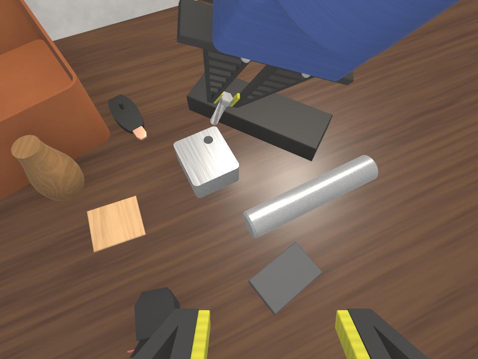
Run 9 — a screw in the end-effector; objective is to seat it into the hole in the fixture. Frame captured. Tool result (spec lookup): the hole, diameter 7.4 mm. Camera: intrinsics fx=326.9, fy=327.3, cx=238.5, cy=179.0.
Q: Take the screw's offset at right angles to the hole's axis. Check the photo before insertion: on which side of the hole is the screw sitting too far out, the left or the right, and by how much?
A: The right, 5.7 mm
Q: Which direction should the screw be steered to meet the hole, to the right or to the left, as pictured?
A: It should be steered to the left.
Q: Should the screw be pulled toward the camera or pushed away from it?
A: pulled
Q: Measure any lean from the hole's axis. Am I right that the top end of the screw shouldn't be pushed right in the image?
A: Yes
